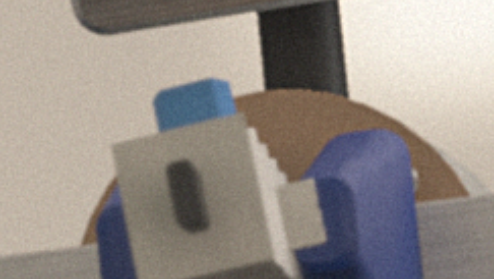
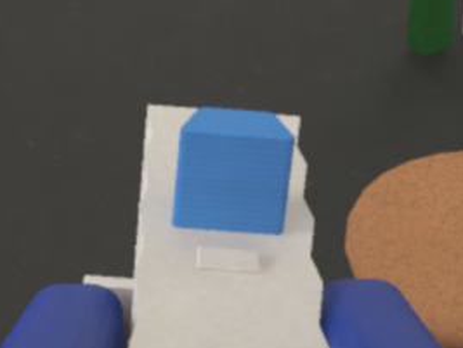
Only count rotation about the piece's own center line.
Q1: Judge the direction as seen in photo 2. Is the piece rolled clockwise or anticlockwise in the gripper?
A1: Clockwise
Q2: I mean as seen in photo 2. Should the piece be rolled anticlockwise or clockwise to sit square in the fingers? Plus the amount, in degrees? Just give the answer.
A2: Anticlockwise, 6°
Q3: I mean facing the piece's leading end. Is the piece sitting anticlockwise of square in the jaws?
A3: Yes
